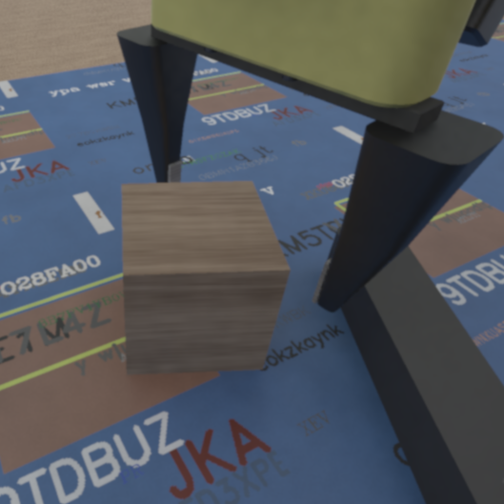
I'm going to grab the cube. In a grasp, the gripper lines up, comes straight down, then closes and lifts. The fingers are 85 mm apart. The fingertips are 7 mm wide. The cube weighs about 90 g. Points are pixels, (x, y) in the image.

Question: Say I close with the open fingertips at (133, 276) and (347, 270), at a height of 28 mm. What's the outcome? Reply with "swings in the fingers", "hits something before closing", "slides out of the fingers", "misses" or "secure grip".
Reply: hits something before closing
